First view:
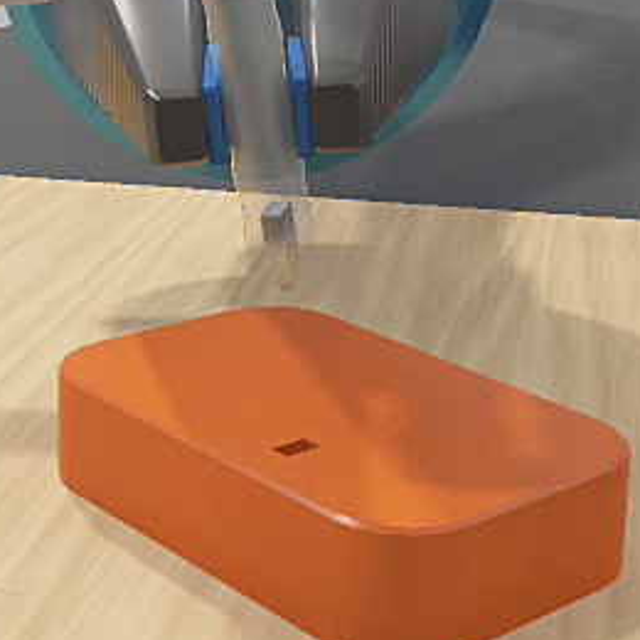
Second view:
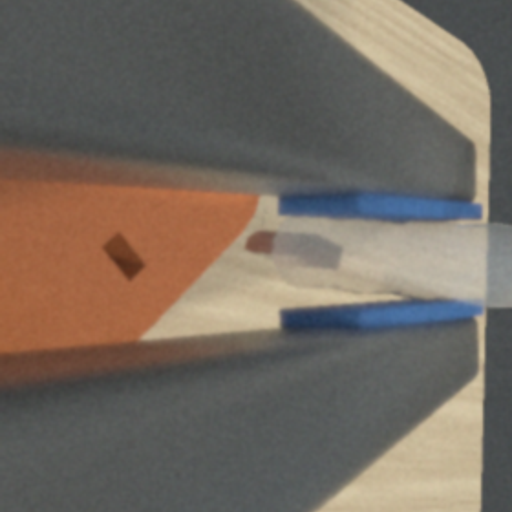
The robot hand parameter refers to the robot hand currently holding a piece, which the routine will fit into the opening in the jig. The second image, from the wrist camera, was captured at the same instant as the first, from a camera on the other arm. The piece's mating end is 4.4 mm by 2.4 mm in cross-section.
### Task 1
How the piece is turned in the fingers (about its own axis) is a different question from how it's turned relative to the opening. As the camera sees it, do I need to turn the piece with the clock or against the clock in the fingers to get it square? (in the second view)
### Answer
against
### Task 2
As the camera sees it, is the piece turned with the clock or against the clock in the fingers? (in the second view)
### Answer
with
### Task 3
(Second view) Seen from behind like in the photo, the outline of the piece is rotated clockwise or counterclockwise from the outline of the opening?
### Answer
counterclockwise
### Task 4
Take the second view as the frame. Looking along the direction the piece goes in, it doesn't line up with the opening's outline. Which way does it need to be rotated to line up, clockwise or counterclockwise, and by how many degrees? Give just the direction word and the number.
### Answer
clockwise 35
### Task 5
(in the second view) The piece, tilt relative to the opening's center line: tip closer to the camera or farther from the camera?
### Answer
Closer
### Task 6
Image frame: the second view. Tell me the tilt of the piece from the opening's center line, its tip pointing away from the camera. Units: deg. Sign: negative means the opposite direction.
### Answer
-3
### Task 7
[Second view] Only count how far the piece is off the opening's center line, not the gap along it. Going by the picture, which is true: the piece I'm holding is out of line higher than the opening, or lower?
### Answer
lower
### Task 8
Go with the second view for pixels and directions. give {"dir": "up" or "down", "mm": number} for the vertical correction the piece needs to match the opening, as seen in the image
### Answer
{"dir": "up", "mm": 1.3}
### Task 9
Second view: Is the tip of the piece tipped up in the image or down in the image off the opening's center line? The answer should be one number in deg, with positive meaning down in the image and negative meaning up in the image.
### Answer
-11
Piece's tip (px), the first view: (288, 286)
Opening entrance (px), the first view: (296, 447)
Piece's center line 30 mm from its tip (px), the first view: (243, 26)
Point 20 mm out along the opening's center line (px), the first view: (300, 279)
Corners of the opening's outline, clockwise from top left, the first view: (271, 448), (304, 438), (321, 446), (287, 456)
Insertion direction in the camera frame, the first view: [-0.04, 0.98, 0.21]
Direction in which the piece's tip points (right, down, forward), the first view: [0.14, 0.94, 0.30]
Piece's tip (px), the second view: (253, 246)
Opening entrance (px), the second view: (124, 256)
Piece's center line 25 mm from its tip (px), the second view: (463, 263)
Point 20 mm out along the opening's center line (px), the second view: (256, 233)
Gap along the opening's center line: 19.2 mm
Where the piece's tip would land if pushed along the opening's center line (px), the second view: (126, 267)
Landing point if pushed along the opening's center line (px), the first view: (284, 448)
